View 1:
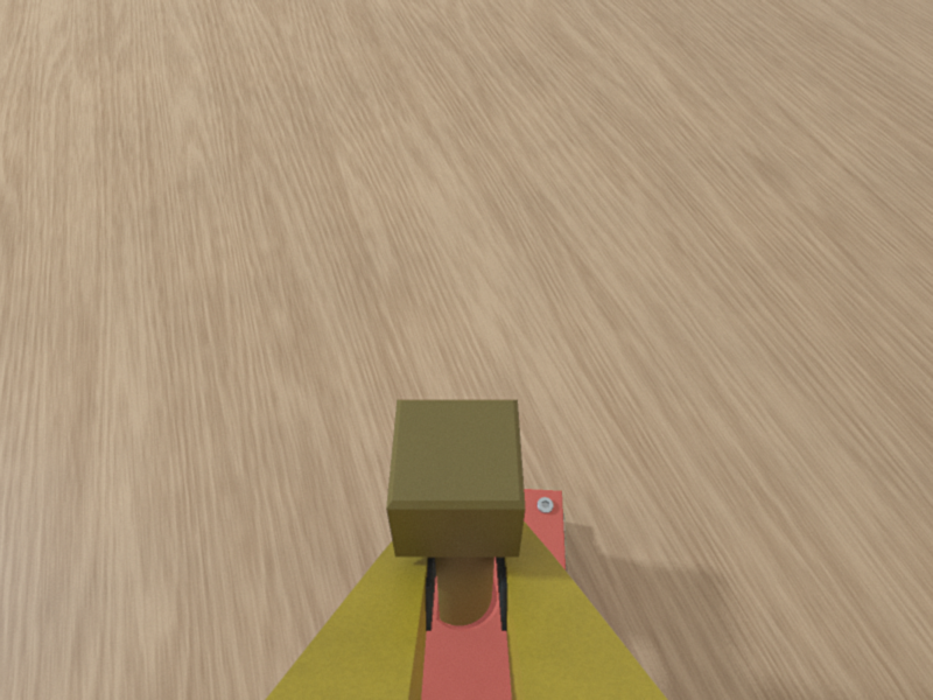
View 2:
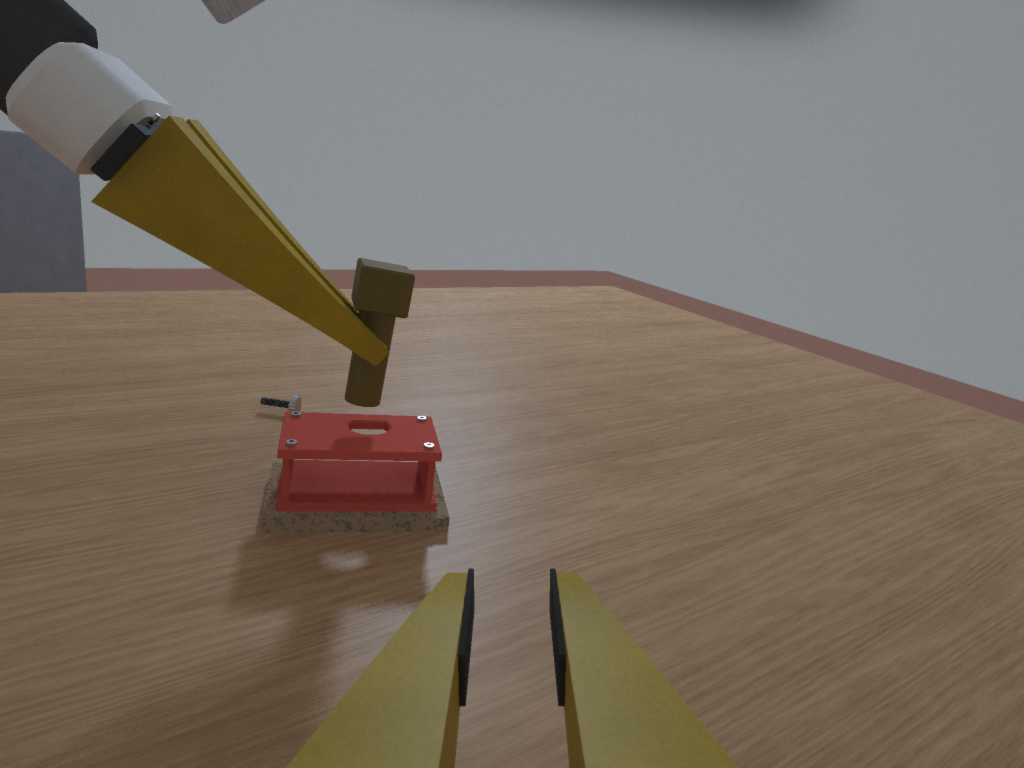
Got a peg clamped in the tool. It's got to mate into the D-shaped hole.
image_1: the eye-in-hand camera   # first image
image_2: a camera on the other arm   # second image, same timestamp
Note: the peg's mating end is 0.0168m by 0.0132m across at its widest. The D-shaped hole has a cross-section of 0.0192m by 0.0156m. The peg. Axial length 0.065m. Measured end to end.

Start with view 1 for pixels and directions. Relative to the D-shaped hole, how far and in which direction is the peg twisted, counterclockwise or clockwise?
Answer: It's twisted 3° counterclockwise.
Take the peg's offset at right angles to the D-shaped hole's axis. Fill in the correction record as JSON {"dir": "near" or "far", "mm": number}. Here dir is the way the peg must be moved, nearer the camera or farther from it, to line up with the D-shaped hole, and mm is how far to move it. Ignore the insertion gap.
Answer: {"dir": "far", "mm": 4.0}
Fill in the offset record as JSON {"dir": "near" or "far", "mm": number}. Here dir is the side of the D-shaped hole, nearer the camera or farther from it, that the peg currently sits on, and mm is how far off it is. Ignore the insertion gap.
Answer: {"dir": "near", "mm": 4.0}
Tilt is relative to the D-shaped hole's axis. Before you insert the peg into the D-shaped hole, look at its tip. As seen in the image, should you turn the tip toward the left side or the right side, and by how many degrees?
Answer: The left side, 2 degrees
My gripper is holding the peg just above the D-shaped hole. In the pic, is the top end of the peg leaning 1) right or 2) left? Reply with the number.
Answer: 2
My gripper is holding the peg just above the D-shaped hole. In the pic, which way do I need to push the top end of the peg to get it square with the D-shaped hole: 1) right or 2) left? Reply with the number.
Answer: 1
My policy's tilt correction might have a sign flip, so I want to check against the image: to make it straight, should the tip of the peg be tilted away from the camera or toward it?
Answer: The tip should be tilted away from the camera.
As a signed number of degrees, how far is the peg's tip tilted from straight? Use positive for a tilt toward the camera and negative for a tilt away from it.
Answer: +6°
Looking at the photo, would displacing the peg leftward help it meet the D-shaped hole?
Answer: No
